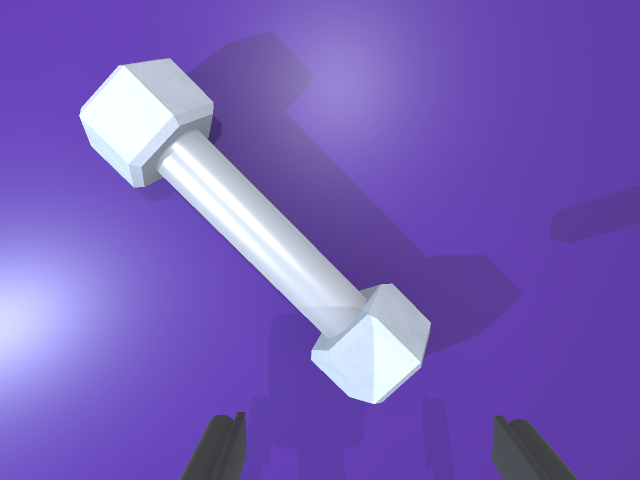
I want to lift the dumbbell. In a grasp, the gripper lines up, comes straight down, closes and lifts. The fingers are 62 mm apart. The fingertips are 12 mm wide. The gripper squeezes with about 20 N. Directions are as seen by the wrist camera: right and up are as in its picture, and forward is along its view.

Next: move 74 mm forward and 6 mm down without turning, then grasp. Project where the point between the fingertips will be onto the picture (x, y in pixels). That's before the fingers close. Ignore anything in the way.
(349, 368)

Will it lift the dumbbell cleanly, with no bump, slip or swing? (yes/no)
no

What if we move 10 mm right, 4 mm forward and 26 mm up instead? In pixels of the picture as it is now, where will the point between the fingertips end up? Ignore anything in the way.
(404, 330)

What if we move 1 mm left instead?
(364, 435)

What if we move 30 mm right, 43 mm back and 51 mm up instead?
(604, 228)
